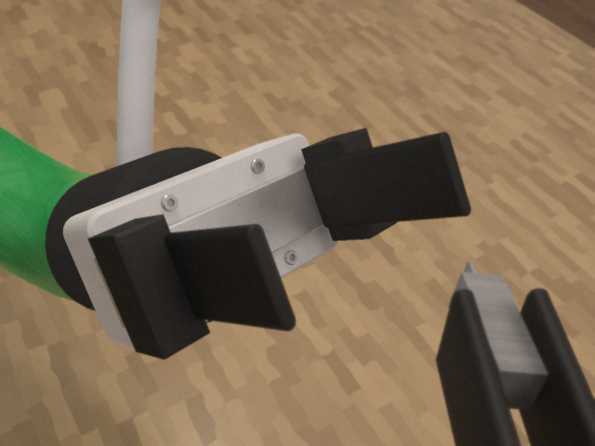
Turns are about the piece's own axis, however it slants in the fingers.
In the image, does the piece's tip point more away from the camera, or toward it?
away

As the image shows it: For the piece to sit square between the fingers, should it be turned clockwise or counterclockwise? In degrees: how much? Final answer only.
9° counterclockwise

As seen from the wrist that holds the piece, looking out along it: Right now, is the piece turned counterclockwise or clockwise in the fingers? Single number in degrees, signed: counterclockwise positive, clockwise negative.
-9
